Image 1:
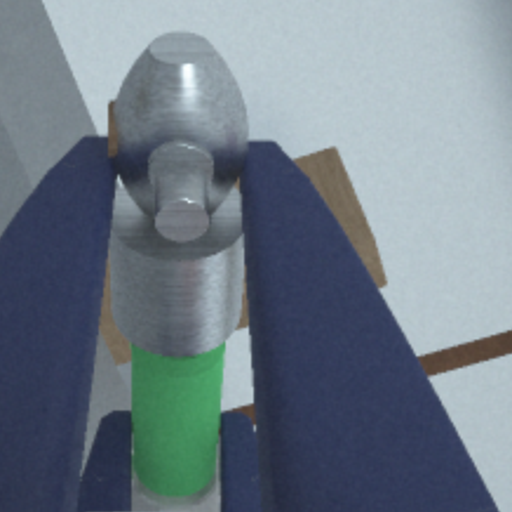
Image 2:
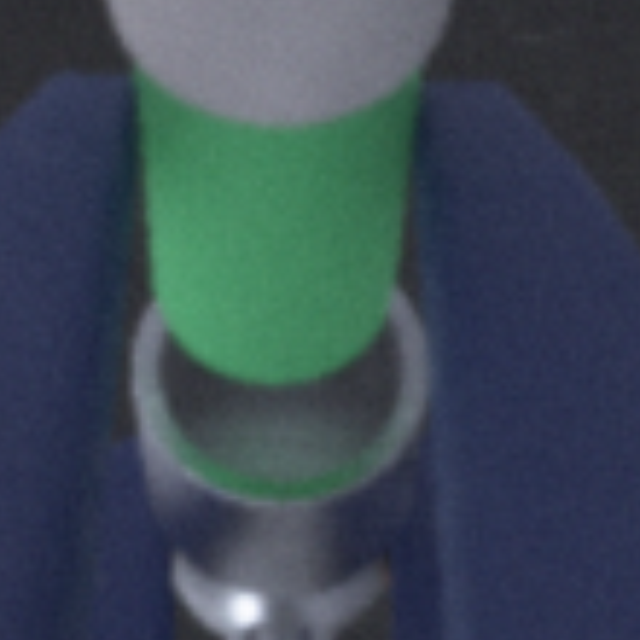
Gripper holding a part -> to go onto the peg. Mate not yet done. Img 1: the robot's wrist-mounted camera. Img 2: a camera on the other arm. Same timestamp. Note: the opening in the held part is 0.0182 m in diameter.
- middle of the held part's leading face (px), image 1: (176, 307)
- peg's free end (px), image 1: (178, 332)
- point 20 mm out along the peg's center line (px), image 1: (181, 249)
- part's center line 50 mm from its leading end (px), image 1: (180, 51)
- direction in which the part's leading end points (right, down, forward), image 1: [0.00, 0.79, 0.62]
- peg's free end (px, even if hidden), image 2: (274, 284)
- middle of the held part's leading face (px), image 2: (280, 365)
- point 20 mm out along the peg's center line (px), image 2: (272, 394)
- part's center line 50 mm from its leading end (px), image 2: (280, 581)
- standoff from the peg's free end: 9 mm
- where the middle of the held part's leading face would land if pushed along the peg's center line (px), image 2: (282, 315)
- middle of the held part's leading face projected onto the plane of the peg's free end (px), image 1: (175, 342)
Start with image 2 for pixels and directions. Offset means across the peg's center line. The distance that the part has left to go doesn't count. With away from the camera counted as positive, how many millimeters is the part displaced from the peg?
-2 mm
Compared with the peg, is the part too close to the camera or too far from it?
Too close
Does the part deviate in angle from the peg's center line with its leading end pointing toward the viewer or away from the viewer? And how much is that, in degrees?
0°
